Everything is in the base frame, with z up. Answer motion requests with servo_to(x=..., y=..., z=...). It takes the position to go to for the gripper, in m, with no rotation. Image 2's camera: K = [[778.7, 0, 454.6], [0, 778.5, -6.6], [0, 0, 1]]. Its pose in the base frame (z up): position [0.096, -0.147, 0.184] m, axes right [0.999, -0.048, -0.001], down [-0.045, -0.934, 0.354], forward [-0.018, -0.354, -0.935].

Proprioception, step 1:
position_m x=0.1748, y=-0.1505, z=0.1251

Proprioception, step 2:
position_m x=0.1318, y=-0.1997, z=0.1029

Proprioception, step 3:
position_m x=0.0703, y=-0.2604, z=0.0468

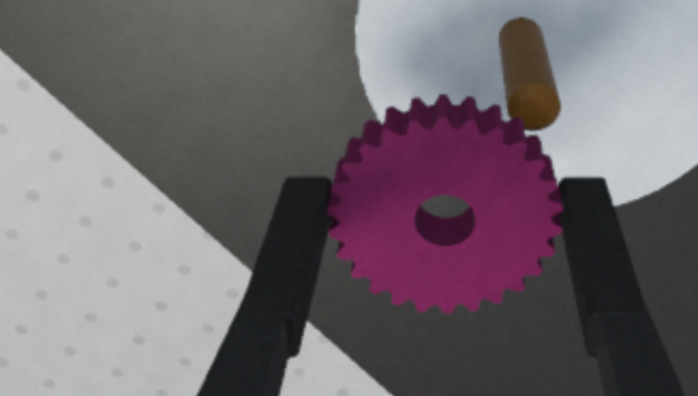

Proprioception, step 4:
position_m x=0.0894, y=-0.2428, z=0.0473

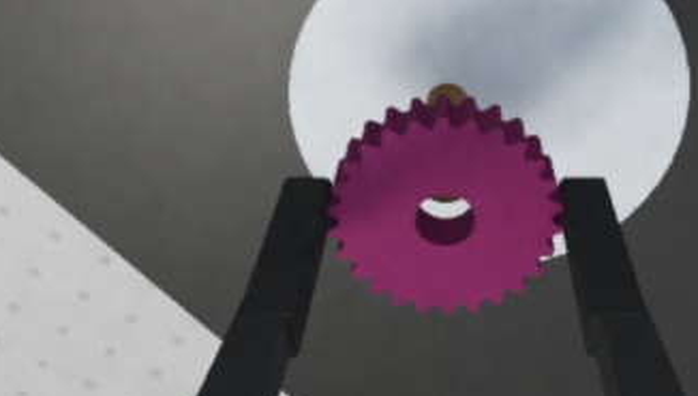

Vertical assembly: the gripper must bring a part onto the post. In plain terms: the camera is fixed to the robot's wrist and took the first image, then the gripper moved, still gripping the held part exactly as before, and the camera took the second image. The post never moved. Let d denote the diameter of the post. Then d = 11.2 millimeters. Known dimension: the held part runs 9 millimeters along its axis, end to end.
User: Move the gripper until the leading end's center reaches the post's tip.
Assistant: servo_to(x=0.0894, y=-0.2428, z=0.0452)
